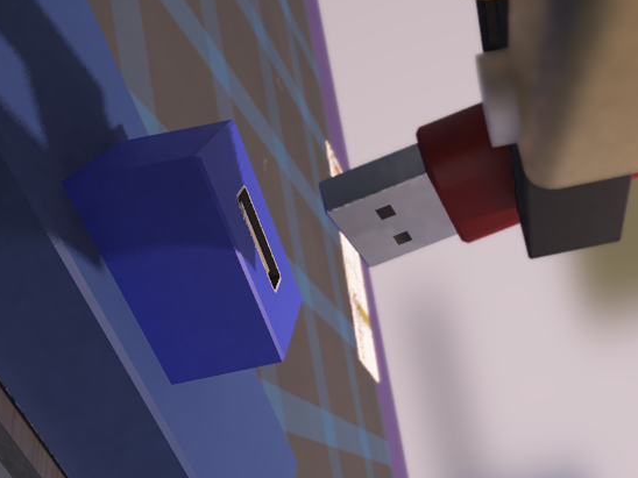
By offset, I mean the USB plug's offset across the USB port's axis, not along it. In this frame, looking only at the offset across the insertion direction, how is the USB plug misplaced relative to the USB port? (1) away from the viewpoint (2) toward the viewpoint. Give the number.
2

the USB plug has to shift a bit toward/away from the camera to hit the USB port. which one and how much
away, 11 mm

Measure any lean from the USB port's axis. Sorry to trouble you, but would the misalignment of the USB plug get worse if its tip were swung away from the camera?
Yes

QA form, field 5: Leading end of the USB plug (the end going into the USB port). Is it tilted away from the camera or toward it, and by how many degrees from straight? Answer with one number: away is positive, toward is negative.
3°

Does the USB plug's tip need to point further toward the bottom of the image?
No

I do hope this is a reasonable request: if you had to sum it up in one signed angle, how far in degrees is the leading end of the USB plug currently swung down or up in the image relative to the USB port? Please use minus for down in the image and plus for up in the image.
-9°
